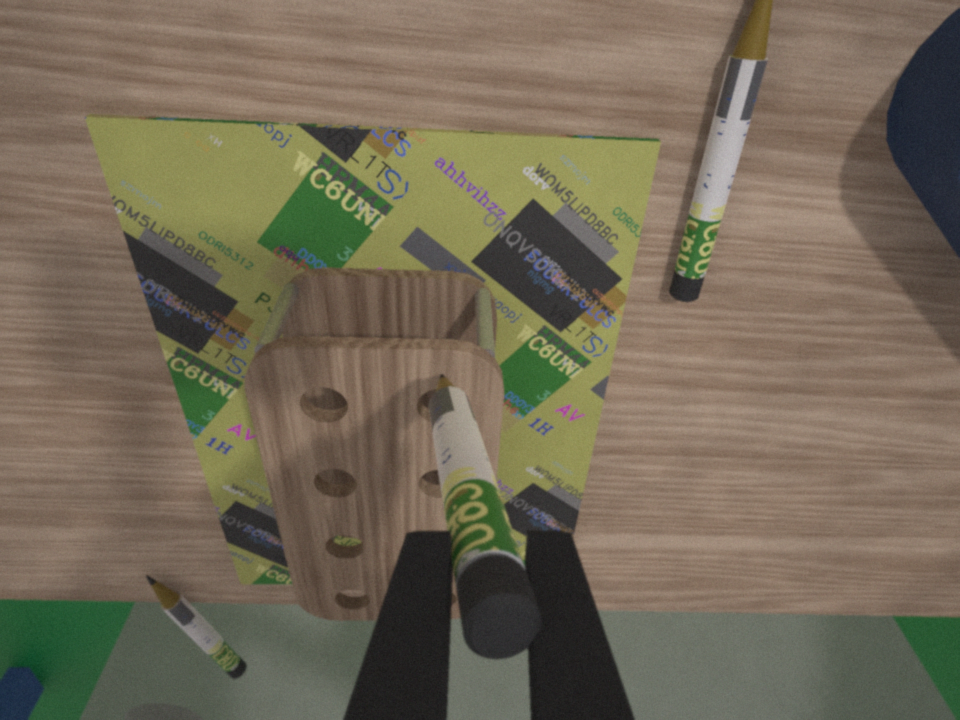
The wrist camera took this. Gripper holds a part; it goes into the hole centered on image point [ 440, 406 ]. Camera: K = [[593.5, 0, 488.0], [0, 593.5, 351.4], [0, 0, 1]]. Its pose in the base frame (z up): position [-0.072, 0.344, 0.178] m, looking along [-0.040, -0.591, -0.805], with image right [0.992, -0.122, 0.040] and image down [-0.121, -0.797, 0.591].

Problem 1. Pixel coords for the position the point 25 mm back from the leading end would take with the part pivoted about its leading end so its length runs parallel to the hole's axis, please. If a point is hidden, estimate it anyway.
(439, 439)
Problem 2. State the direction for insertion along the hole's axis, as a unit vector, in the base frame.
[0.00, 0.00, -1.00]
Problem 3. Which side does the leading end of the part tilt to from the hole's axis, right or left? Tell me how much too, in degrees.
5° left
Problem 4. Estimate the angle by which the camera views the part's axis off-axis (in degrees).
20
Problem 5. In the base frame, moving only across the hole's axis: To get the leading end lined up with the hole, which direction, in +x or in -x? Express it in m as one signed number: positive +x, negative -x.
-0.002
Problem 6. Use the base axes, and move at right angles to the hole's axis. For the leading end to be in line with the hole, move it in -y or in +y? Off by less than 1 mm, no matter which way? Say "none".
-y
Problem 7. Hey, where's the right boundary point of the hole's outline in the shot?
(463, 407)
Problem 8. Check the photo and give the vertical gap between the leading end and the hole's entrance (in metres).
0.000
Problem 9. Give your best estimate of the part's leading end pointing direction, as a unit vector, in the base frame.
[-0.15, -0.31, -0.94]
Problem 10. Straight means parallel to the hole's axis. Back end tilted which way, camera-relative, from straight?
Toward the camera.
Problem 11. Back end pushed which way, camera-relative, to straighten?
Away from the camera.
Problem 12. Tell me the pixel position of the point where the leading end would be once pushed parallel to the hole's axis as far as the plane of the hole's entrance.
(442, 374)
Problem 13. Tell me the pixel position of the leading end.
(442, 375)
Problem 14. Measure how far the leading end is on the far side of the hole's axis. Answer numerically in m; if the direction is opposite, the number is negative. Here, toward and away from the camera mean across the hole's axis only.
-0.012
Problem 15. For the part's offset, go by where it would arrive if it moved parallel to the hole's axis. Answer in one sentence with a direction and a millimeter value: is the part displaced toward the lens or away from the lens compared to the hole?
It is displaced 12 mm toward the lens.
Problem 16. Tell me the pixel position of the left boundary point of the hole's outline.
(416, 406)
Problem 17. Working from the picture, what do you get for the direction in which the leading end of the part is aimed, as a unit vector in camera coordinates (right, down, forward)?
[-0.15, -0.29, 0.95]
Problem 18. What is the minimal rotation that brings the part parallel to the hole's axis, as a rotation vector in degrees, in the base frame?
[18, -9, 0]
